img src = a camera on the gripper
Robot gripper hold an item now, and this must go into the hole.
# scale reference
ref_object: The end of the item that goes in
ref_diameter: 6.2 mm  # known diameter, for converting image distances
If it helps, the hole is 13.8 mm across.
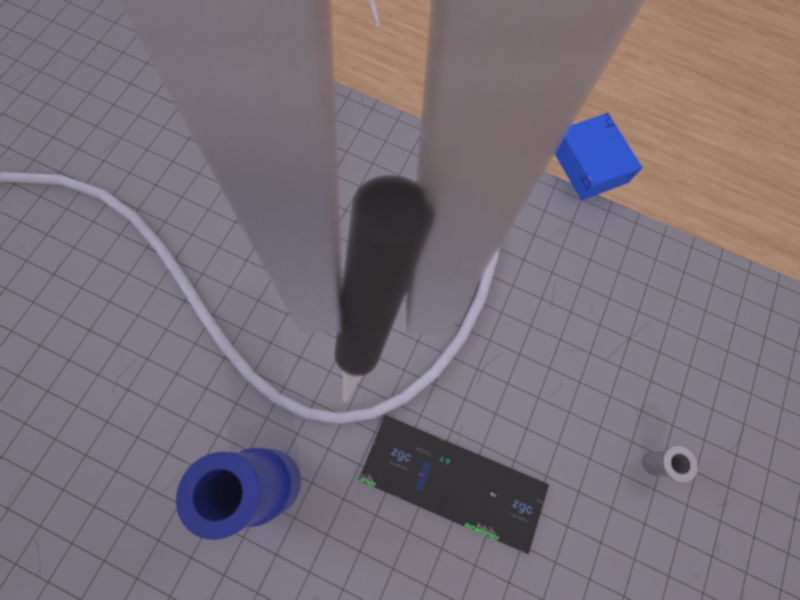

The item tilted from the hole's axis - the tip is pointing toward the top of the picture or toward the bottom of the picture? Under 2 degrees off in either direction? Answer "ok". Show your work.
Tip at (345, 400)
50 mm back along its center line: (359, 346)
If it were straight, that would be at (333, 372)
The difference has a component of 26.7 px toward the top of the picture
At about 4.87 px/mm, that's 26.7 / 4.87 = 5.5 mm
Its back end leans asin(5.5 / 50) = 6° that way, so its tip points toward the bottom of the picture
Answer: down
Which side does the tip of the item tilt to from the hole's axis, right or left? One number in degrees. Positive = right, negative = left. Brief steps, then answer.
Tip at (345, 400)
50 mm back along its center line: (359, 346)
If it were straight, that would be at (333, 372)
The difference has a component of 24.8 px right
At about 4.94 px/mm, that's 24.8 / 4.94 = 5.0 mm
Its back end leans asin(5.0 / 50) = 6° that way, so its tip points left
Answer: -6
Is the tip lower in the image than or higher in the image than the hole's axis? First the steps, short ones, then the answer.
Tip at (345, 400), hole at (217, 494)
Gap along the axis ≈ 2.3 mm
Pushed straight in, it lands at (345, 401)
Its miss has a component of 93.9 px toward the top of the picture
Scale that way ≈ 3.6 px/mm
Offset = 93.9 / 3.6 = 26.1 mm
Answer: higher
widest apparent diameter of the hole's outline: 54 px
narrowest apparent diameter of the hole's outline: 48 px
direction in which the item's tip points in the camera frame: [-0.15, 0.40, 0.90]
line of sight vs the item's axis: 13 degrees
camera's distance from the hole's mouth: 16.0 cm
